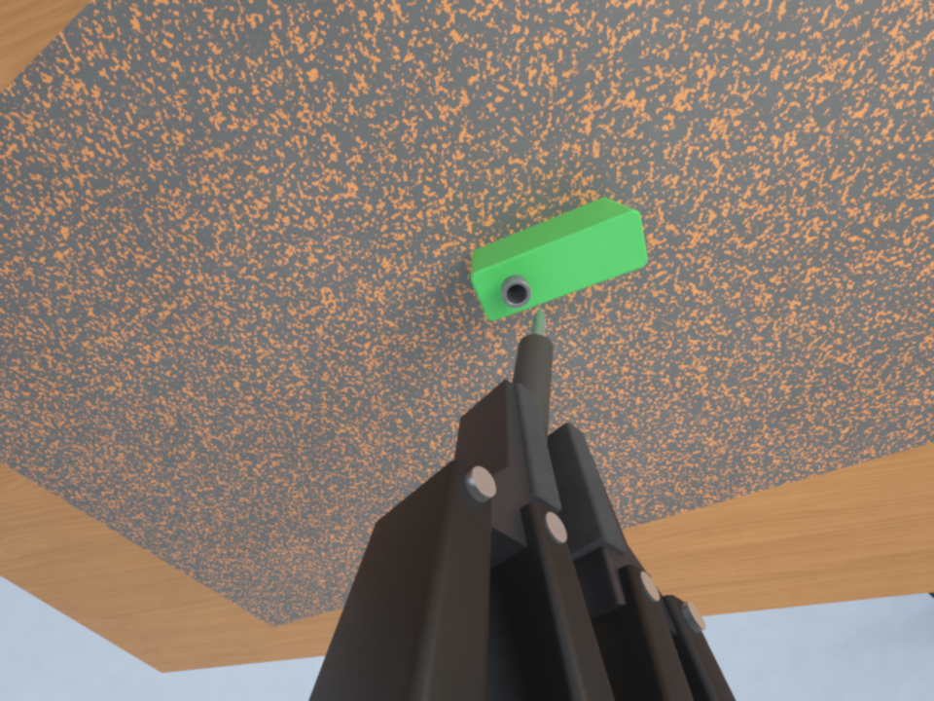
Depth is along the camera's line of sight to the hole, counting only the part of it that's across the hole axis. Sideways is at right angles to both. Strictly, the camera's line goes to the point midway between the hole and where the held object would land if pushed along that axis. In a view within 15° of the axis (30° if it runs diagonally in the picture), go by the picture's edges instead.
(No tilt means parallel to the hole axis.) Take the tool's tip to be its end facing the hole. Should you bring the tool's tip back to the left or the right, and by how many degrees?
The left, 15°

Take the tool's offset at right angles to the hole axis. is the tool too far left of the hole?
no

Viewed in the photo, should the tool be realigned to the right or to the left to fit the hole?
Left

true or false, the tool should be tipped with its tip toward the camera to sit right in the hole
false

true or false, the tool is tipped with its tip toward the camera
true

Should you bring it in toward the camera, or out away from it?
In toward the camera

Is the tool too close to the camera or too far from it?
Too far
